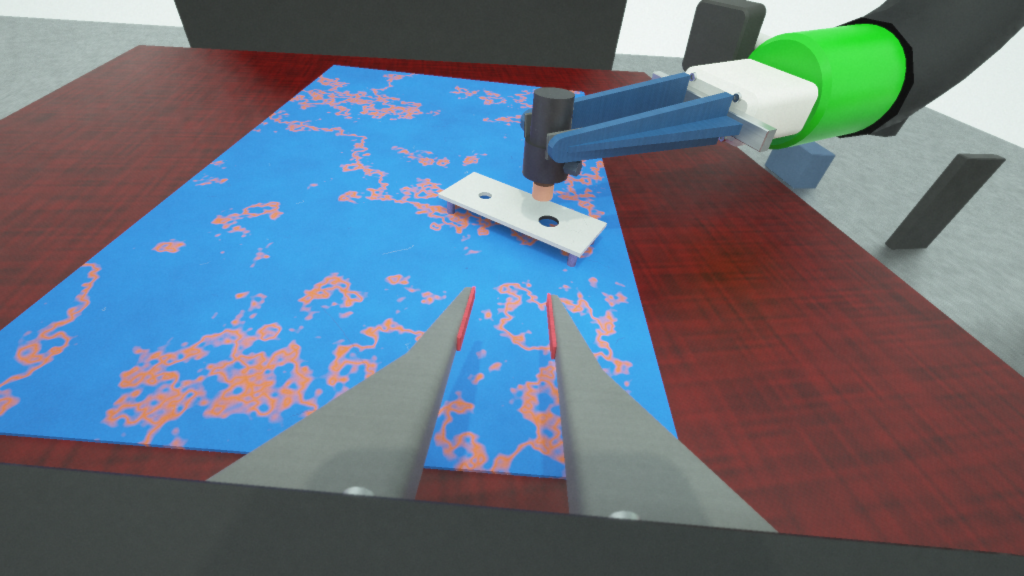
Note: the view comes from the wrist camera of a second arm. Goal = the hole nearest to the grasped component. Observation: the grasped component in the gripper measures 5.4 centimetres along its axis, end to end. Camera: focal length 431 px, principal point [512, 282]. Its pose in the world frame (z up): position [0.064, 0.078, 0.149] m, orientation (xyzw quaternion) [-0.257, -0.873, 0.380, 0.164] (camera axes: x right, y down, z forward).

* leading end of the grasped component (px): [542, 196]
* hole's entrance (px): [548, 221]
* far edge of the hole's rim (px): [549, 215]
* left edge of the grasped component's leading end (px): [532, 195]
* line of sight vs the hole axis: 58°
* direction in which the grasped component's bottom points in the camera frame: [-0.06, 0.78, 0.62]
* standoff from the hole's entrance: 17.1 mm
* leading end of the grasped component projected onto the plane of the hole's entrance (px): [538, 223]

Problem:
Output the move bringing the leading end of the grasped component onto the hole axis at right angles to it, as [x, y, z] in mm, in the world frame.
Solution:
[-6.8, 1.3, 0.0]

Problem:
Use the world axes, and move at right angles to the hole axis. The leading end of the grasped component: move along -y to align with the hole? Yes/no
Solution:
no

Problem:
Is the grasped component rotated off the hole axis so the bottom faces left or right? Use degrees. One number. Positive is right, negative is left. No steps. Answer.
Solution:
2

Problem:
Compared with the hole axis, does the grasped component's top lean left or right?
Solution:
left

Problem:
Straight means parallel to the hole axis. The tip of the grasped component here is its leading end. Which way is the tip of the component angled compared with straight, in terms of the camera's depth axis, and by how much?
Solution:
Toward the camera, 3°

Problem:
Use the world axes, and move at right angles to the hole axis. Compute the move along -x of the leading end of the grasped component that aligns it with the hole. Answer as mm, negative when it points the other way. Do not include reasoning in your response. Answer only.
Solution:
6.8

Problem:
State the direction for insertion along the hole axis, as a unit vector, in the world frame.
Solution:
[0.00, 0.00, -1.00]

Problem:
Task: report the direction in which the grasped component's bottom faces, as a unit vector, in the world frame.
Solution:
[0.01, 0.06, -1.00]

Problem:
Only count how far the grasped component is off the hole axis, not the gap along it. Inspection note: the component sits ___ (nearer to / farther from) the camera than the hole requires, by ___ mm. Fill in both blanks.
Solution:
Nearer to, 3.7 mm

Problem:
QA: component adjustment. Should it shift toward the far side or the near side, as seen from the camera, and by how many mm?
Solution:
Far side, 3.7 mm
